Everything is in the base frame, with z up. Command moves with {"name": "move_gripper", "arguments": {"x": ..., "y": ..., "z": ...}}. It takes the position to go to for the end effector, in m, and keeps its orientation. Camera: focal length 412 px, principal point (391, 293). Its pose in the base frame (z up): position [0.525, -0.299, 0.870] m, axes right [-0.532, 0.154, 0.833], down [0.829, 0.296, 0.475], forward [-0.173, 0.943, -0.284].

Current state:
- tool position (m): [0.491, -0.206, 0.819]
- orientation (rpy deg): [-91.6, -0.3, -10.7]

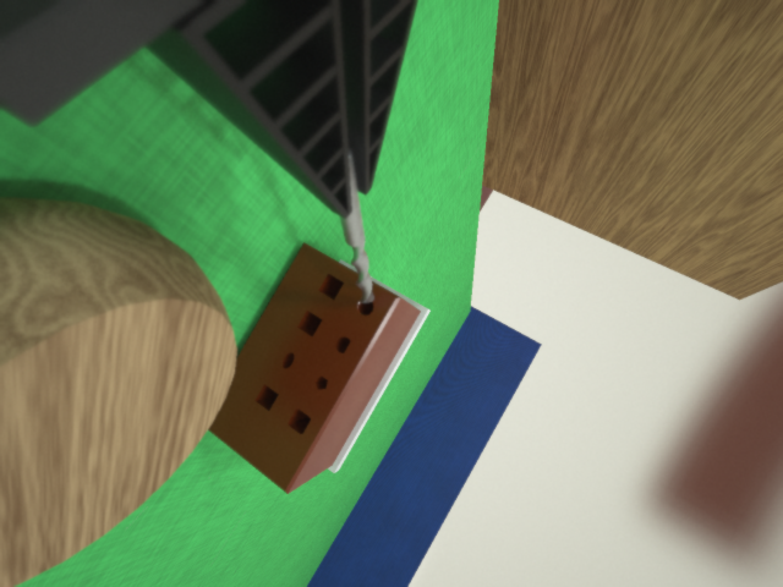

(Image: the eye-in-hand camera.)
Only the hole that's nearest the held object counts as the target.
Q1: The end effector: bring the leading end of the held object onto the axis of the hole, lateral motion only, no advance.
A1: {"name": "move_gripper", "arguments": {"x": 0.494, "y": -0.206, "z": 0.818}}

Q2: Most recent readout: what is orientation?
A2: [-91.6, -0.3, -10.7]
